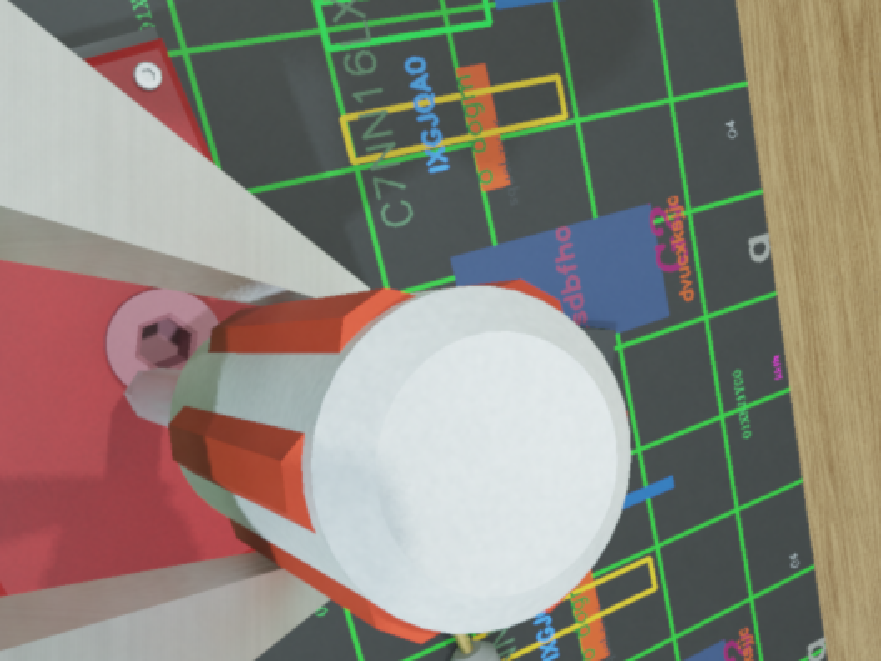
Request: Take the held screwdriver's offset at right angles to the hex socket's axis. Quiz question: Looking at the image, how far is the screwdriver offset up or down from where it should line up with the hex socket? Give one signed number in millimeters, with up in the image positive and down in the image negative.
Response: -7.1 mm
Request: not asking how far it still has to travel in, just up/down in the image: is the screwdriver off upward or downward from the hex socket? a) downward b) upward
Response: a
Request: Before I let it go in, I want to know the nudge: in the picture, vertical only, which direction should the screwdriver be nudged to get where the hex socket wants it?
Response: Up
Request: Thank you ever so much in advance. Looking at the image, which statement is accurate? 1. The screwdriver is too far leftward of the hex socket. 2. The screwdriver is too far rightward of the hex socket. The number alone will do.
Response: 1
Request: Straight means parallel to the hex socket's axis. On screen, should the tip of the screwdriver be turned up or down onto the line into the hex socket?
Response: up
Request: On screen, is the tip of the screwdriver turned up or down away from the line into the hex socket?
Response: down
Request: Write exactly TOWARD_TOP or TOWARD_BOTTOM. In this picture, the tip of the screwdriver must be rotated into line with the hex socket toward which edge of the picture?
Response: TOWARD_TOP
